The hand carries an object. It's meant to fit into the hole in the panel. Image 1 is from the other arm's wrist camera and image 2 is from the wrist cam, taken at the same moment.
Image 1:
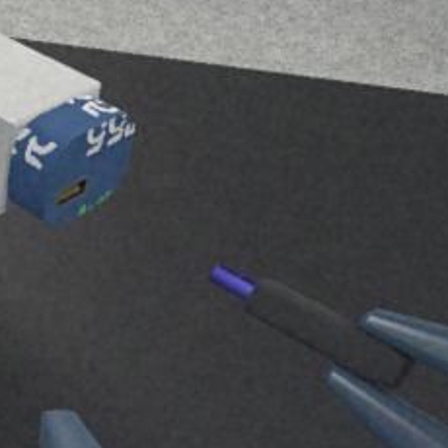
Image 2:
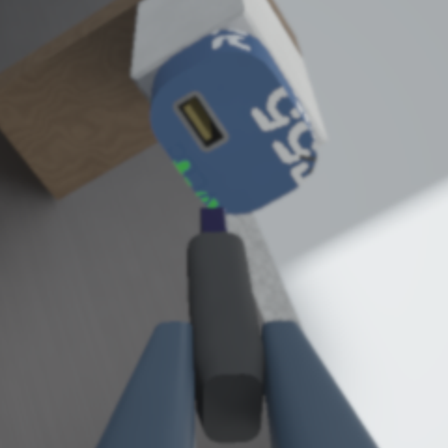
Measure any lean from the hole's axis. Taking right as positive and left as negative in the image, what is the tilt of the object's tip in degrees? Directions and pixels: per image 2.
-2°
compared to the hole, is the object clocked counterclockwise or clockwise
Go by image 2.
clockwise
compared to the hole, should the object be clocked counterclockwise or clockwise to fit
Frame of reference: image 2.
counterclockwise
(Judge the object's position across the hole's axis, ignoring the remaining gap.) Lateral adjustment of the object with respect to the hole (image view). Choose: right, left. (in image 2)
Left
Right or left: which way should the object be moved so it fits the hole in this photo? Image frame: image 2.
left
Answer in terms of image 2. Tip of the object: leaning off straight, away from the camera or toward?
Away
